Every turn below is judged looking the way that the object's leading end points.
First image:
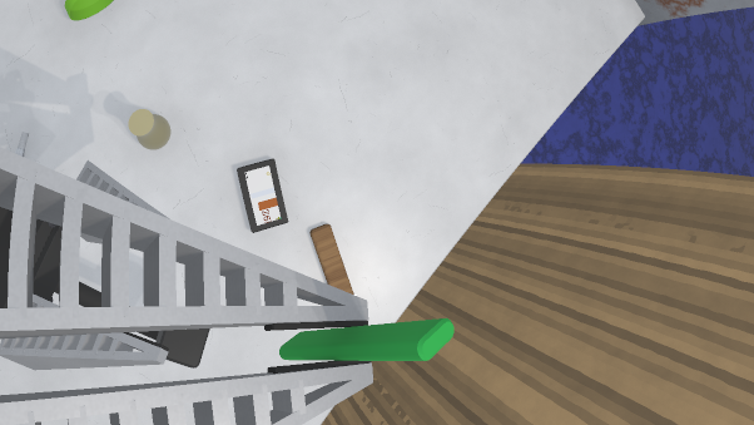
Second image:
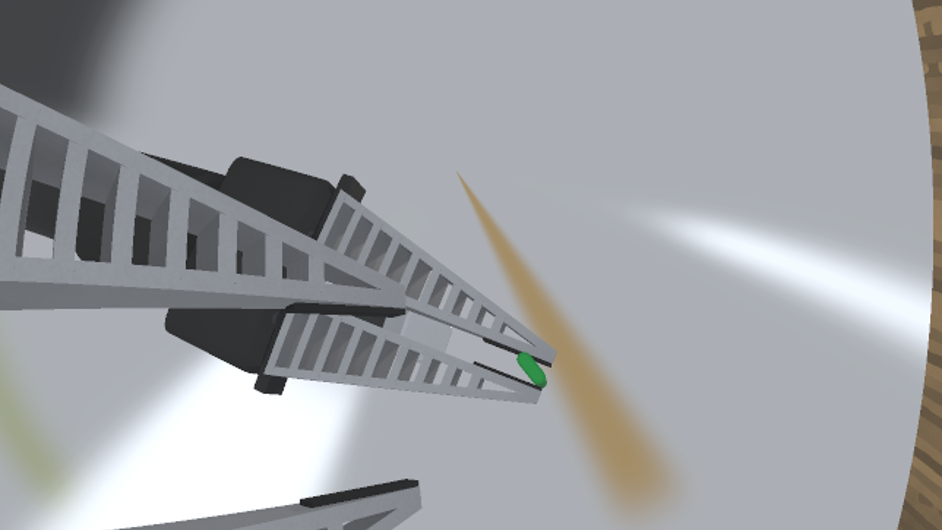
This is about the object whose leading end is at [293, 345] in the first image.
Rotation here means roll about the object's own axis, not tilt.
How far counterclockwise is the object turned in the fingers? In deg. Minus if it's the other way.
+30
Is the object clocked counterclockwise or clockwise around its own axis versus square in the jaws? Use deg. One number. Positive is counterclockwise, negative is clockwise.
+30
